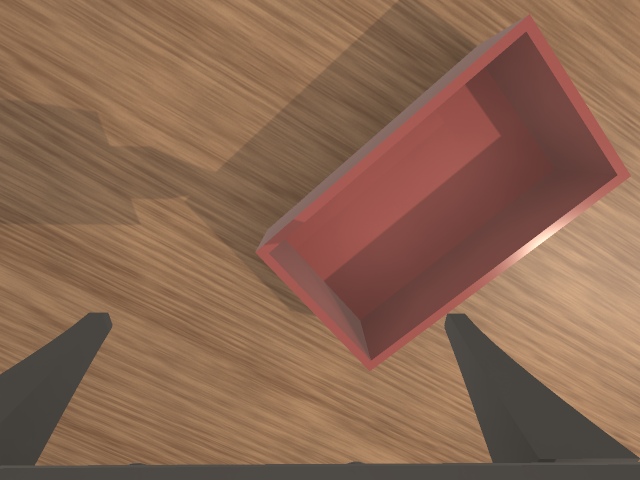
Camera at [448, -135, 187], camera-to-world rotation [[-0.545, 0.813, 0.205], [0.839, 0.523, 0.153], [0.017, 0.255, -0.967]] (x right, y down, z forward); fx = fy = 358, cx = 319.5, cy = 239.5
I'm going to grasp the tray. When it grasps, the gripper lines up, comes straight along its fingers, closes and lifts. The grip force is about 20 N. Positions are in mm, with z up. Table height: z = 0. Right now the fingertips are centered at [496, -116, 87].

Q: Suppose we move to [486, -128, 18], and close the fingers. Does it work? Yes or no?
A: Yes
